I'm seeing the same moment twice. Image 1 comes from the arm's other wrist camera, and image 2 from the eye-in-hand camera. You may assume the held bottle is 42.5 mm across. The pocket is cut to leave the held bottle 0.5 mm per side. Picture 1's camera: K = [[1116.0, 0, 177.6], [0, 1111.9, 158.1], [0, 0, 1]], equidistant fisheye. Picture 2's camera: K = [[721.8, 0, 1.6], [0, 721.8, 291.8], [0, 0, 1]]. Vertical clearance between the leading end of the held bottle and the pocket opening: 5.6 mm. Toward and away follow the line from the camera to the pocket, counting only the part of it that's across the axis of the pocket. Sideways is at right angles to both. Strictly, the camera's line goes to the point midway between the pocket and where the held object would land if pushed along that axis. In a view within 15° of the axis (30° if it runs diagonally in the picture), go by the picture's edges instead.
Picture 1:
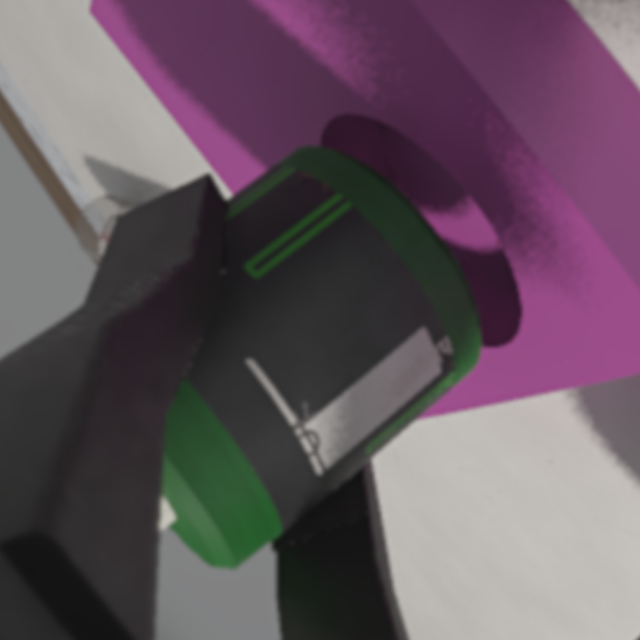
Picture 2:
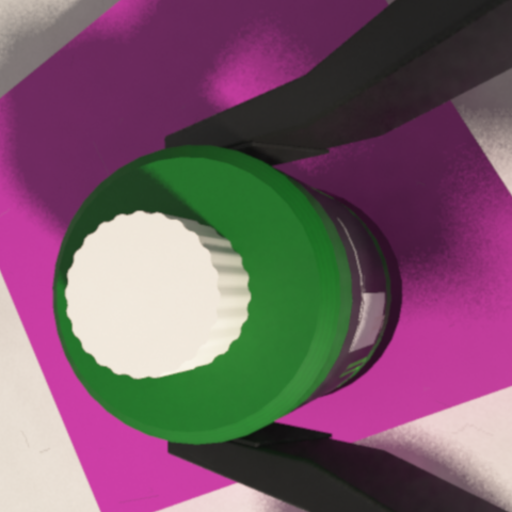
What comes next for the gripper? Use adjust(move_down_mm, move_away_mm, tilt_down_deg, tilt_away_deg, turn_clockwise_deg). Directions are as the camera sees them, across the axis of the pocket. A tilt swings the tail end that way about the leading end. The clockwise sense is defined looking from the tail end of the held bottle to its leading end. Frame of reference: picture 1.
adjust(0.2, -0.4, 0, 0, 0)
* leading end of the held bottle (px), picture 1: (388, 256)
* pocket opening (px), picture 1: (416, 234)
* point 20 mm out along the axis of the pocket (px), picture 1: (317, 314)
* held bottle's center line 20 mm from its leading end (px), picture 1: (287, 336)
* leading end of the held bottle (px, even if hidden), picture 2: (270, 293)
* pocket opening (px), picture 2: (280, 293)
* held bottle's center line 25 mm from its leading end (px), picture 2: (229, 294)
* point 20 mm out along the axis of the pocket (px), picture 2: (250, 293)
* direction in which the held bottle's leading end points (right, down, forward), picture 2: [0.58, 0.00, 0.81]
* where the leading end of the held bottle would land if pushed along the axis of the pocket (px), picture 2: (277, 293)
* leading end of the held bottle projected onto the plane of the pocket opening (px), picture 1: (414, 234)
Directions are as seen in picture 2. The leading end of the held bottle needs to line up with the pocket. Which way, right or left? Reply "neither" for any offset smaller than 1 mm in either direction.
neither
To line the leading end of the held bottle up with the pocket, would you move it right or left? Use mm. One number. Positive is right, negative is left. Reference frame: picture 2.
0.4
